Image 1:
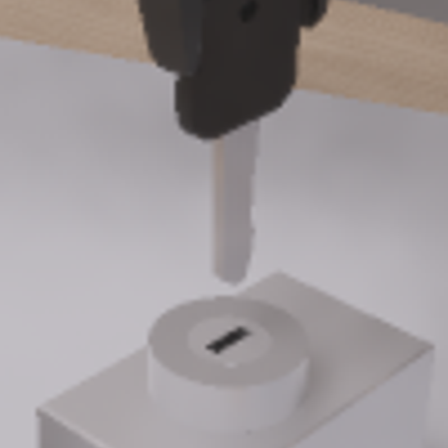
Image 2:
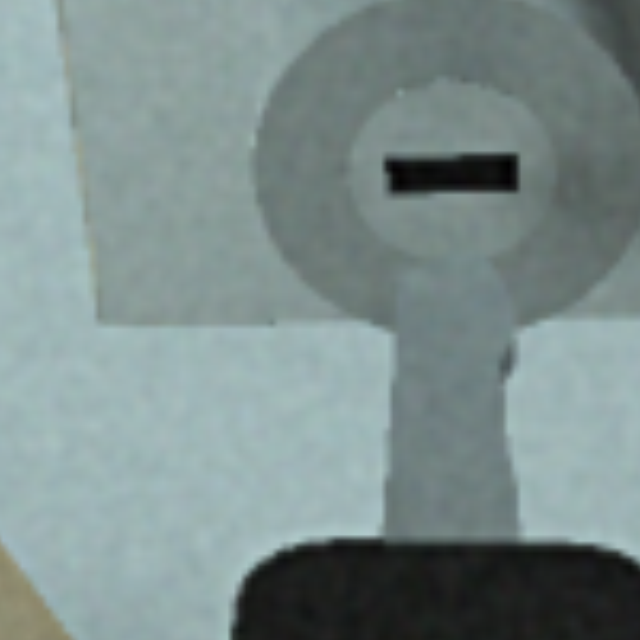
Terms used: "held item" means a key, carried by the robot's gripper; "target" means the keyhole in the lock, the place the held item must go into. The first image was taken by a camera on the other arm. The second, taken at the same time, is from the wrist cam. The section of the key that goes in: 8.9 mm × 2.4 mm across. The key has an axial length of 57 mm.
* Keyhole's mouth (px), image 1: (228, 340)
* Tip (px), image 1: (234, 280)
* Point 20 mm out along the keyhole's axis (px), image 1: (232, 244)
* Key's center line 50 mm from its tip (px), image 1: (240, 18)
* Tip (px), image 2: (465, 268)
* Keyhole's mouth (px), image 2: (452, 173)
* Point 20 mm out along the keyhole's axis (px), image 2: (452, 335)
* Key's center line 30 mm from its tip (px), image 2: (455, 547)
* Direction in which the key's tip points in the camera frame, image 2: [0.03, -0.71, 0.70]
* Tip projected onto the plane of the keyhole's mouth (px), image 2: (464, 173)
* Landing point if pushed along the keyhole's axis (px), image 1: (232, 338)
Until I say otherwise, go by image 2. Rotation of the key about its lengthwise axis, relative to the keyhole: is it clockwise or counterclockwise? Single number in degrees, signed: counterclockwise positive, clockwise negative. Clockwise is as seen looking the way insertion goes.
-1.2
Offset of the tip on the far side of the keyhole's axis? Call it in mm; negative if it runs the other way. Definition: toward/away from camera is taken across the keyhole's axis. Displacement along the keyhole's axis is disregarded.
0
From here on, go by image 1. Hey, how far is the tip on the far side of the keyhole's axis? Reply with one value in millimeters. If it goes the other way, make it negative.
+1
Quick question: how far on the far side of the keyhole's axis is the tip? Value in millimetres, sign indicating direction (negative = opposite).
+1
